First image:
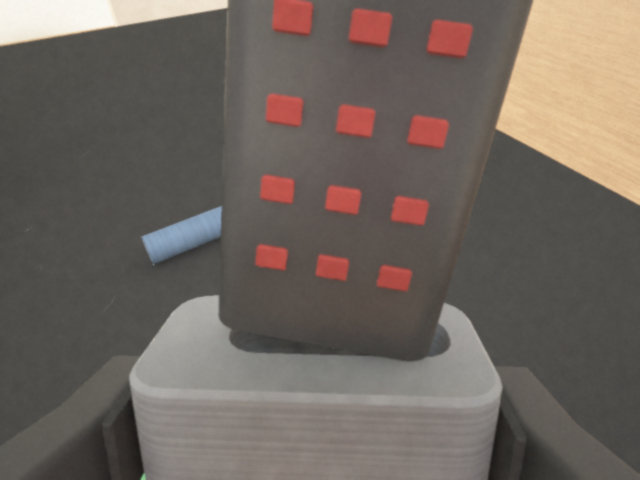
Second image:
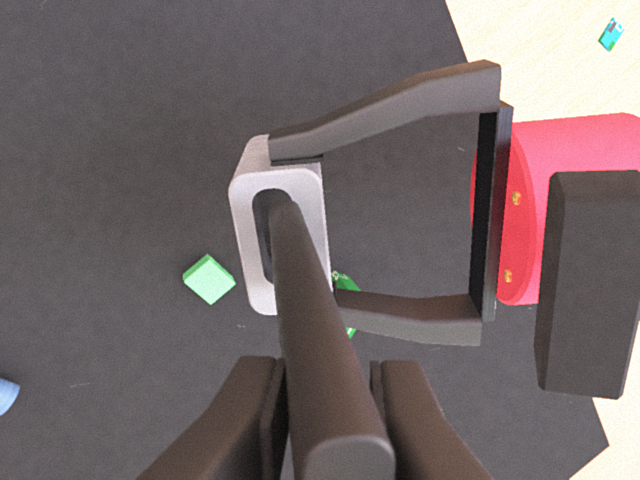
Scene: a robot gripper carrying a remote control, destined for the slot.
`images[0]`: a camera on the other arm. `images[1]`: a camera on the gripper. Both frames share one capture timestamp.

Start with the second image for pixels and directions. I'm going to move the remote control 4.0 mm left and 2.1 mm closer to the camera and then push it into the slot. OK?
Not yet. Swing the remote control's tail end 5° left and 9° farther from the camera, pivoting on its tip. Twist it 4° counterclockwise, as seen from its tail end. Then make that move, and guide it straight in.
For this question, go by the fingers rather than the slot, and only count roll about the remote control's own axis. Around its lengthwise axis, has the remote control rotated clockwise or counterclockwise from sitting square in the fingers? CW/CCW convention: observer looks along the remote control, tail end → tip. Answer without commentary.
Counterclockwise
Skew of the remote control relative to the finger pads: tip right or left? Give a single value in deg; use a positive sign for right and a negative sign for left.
-12
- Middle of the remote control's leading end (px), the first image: (323, 326)
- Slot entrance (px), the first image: (338, 332)
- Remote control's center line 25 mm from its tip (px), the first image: (342, 208)
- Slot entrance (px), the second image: (277, 239)
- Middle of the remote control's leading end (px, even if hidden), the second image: (286, 248)
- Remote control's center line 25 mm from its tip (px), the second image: (291, 272)
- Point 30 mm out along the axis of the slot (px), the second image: (273, 278)
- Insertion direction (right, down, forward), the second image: [-0.03, -0.45, 0.89]
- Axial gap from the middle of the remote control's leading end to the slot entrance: 3.3 mm
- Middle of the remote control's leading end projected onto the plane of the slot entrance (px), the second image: (287, 245)
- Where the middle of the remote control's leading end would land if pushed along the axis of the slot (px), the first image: (323, 341)
